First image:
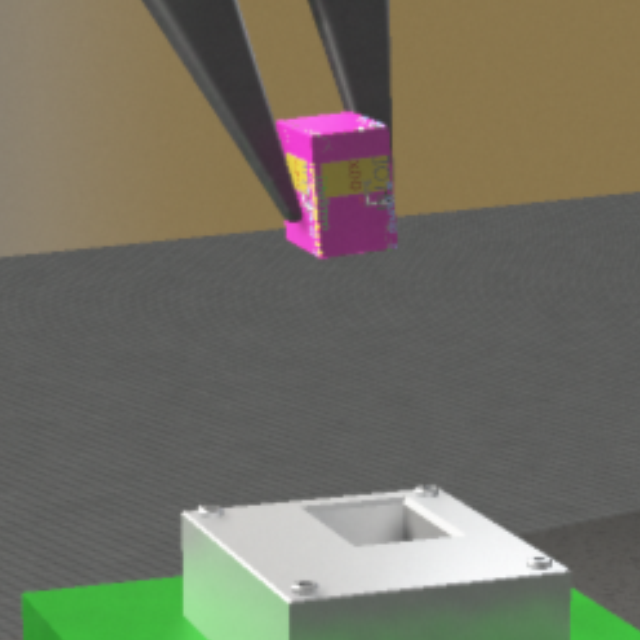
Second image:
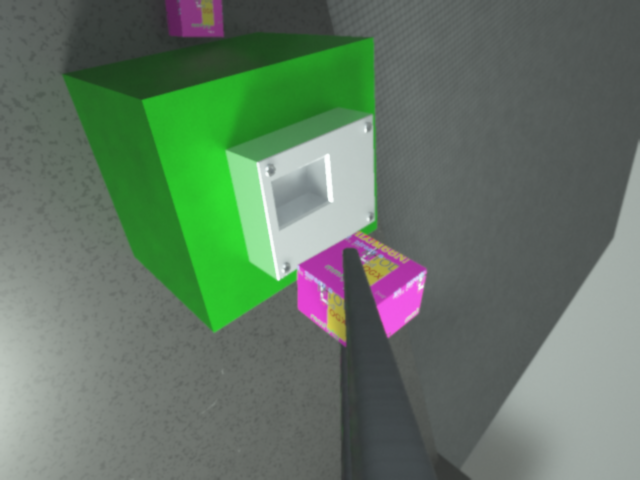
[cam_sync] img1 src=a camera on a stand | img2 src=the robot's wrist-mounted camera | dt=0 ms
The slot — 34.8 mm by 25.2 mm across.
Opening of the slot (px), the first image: (381, 520)
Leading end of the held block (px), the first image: (341, 244)
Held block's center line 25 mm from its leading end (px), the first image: (333, 142)
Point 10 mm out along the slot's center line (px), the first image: (381, 479)
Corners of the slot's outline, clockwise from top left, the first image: (306, 507), (403, 498), (459, 534), (357, 544)
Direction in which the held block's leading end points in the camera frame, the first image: [0.07, 0.95, 0.31]
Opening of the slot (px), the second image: (304, 192)
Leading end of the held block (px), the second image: (328, 268)
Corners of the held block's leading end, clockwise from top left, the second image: (296, 264), (357, 230), (354, 272), (297, 308)
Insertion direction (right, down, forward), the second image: [-0.67, -0.34, 0.66]
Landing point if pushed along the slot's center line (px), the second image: (235, 216)
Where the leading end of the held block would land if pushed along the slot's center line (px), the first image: (341, 478)
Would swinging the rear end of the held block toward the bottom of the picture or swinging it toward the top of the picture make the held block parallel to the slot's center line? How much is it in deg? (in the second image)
Up, 3.9 degrees
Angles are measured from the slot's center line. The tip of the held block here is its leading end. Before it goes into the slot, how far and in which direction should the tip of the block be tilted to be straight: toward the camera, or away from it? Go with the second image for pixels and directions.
3.5° away from the camera
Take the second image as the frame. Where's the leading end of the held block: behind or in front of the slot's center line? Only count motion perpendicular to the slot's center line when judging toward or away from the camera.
In front
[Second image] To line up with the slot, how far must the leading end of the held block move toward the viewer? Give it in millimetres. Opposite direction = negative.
-32.6
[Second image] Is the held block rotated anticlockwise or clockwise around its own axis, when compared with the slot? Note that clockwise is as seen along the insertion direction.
Clockwise
